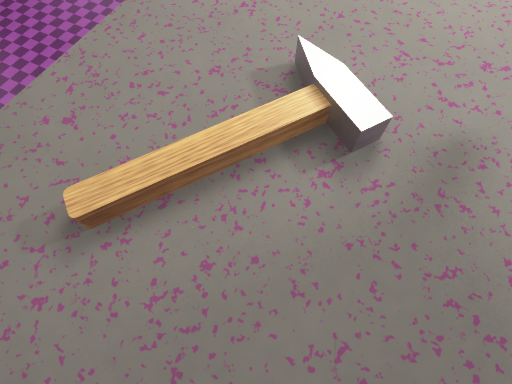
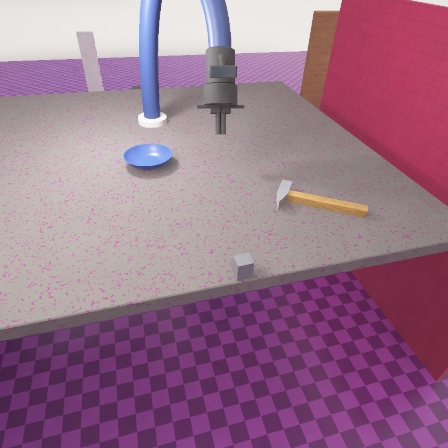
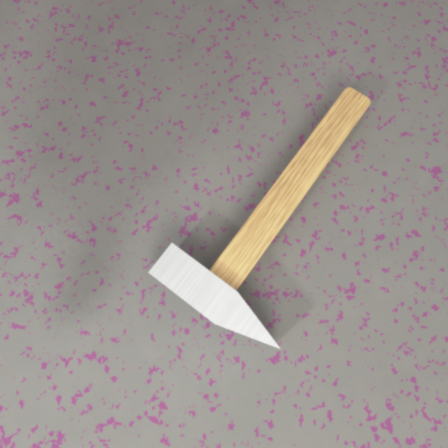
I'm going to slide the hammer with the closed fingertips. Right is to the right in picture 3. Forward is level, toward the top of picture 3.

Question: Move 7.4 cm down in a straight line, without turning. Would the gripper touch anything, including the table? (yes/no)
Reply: no
